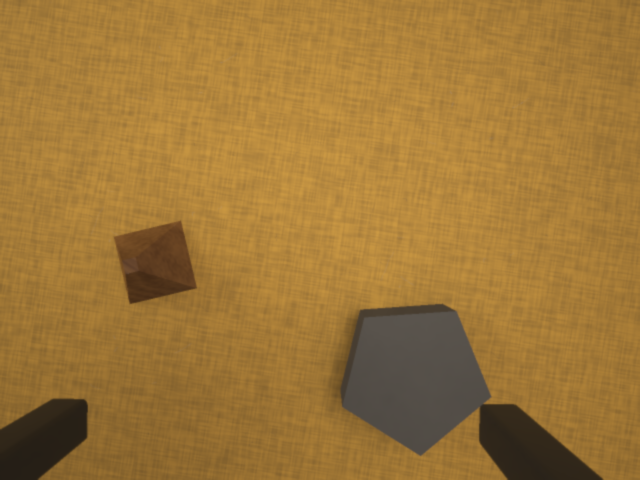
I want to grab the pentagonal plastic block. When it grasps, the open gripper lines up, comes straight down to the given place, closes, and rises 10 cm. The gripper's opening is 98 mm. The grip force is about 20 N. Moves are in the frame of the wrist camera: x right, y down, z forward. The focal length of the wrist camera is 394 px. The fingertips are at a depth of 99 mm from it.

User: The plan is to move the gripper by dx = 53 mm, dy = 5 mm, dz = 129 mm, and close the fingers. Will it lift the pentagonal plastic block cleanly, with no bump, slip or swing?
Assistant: Yes.

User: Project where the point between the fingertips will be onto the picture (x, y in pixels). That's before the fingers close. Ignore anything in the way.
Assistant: (395, 328)

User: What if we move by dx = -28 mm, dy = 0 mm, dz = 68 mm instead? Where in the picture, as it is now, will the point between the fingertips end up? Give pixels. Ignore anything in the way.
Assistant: (231, 347)

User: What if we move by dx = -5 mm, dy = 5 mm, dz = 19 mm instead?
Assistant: (270, 408)

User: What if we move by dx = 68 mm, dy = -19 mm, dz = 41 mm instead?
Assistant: (485, 315)

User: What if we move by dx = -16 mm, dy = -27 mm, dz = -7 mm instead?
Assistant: (209, 321)
